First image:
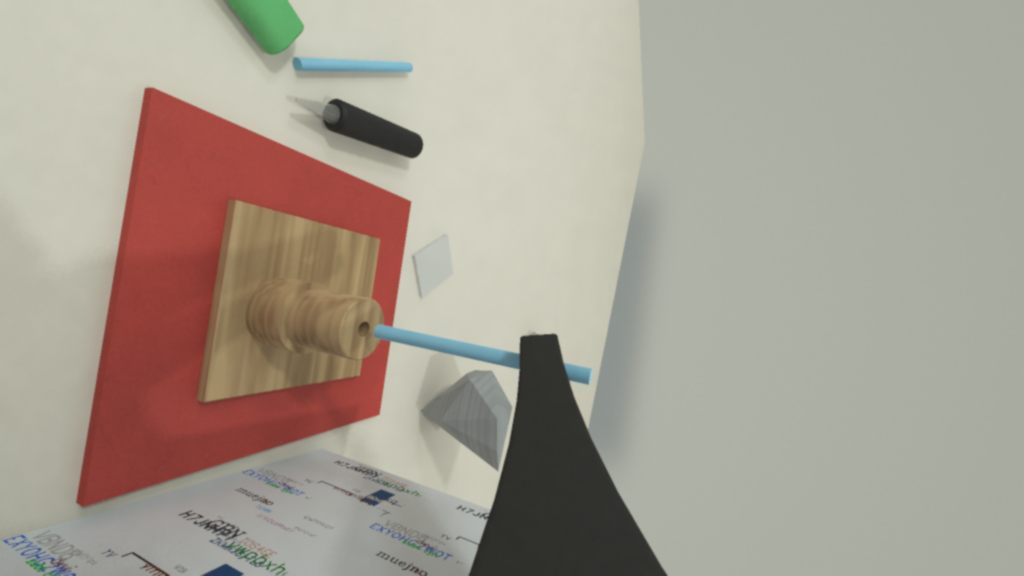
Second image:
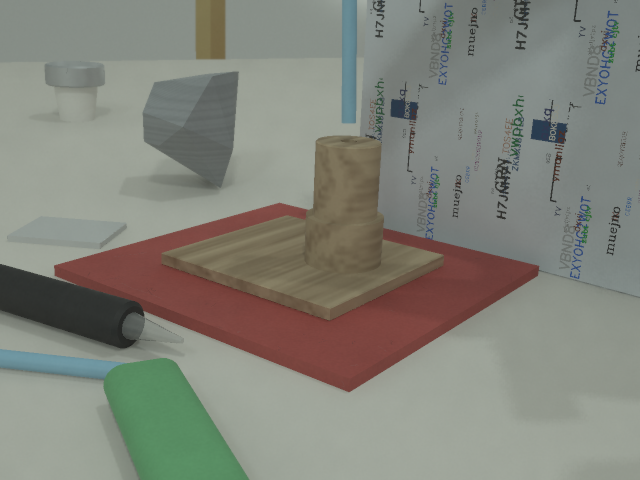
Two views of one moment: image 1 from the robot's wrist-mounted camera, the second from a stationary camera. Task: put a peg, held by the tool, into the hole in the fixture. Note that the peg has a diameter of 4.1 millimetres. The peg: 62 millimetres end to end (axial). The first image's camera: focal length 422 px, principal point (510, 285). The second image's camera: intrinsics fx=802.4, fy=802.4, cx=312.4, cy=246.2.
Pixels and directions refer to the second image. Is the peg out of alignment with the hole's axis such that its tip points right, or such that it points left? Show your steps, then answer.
Tip at (348, 122)
30 mm back along its center line: (349, 10)
If it were straight, that would be at (354, 10)
The difference has a component of 5.0 px left
At about 3.73 px/mm, that's 5.0 / 3.73 = 1.3 mm
Its tail end leans asin(1.3 / 30) = 2° that way, so its tip points right
Answer: Right

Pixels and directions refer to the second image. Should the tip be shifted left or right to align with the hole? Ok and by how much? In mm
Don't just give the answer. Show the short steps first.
Tip at (348, 122), hole at (348, 141)
Gap along the axis ≈ 5.1 mm
Pushed straight in, it lands at (347, 141)
Its miss has a component of 0.8 px left
Scale that way ≈ 3.57 px/mm
Offset = 0.8 / 3.57 = 0.2 mm
Answer: Right, 0.2 mm

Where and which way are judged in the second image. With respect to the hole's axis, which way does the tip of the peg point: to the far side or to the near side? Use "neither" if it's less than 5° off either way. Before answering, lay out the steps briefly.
If it were straight, the peg would be seen about 81° from end-on
It's seen about 84° from end-on
Its tail end leans 84 - 81 = 3° to the far side, so its tip points to the near side
Answer: neither
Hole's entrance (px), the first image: (363, 329)
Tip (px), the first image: (378, 331)
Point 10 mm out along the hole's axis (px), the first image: (391, 334)
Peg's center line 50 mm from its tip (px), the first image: (544, 366)
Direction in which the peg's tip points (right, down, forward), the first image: [-0.94, -0.14, 0.32]
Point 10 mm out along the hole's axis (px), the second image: (350, 105)
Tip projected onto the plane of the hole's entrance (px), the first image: (364, 328)

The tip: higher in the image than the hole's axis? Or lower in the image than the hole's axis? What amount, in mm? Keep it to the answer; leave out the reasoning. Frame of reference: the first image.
Higher, 0.2 mm
